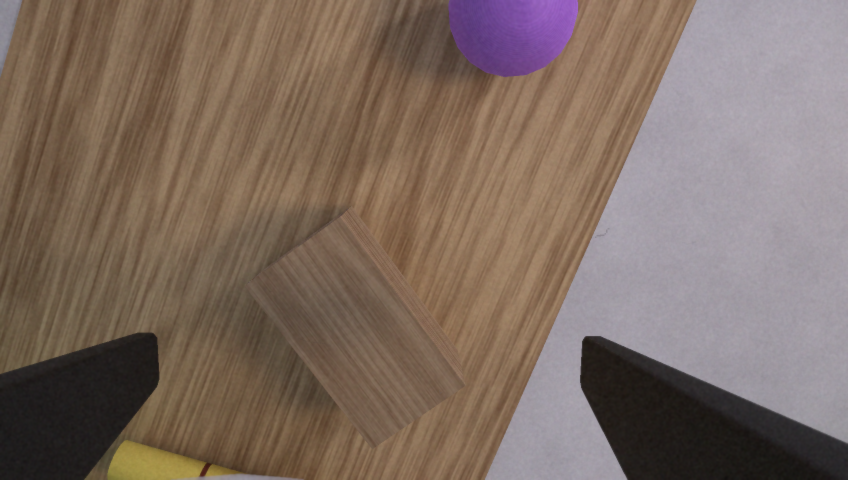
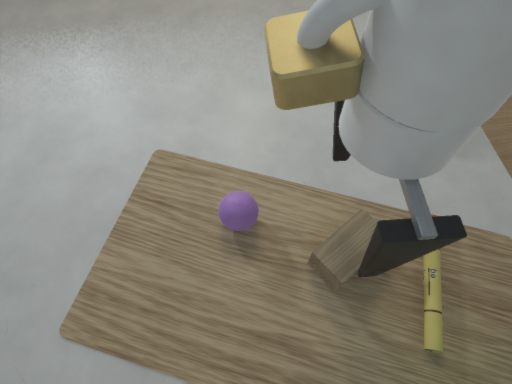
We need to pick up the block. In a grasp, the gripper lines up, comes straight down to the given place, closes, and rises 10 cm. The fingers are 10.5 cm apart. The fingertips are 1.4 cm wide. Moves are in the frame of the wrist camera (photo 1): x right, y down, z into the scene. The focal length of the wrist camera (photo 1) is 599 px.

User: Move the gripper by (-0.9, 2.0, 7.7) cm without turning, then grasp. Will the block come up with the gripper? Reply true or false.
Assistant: true
